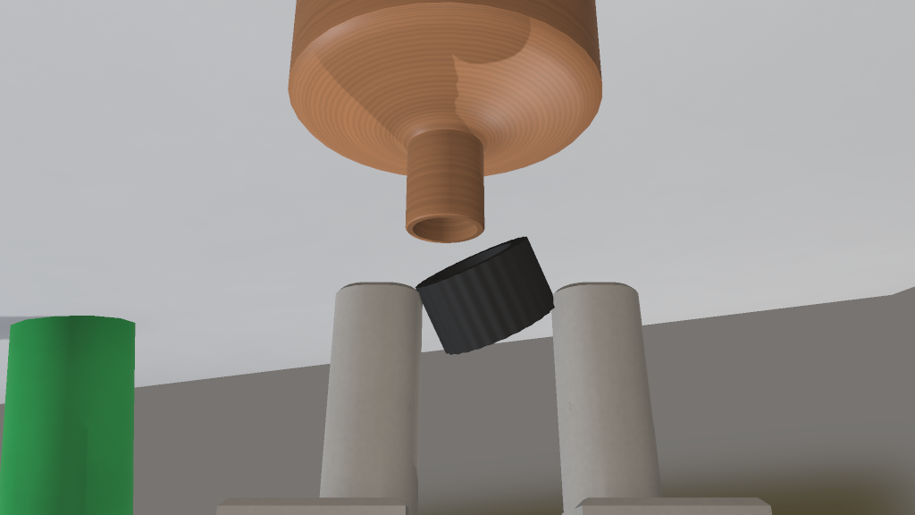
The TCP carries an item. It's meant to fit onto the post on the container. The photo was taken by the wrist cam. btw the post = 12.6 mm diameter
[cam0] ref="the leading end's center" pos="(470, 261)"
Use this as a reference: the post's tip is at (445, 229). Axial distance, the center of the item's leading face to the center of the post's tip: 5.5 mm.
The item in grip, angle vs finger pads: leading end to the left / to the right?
left
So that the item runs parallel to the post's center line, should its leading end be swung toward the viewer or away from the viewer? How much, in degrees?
away, 24°
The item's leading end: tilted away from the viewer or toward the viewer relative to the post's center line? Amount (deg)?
toward, 24°
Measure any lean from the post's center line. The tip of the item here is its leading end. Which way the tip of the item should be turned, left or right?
It should be turned to the right.
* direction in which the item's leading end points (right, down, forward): [-0.41, -0.91, -0.08]
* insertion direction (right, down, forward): [0.00, -0.95, 0.33]
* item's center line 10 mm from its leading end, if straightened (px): (471, 324)
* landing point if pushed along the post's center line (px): (470, 229)
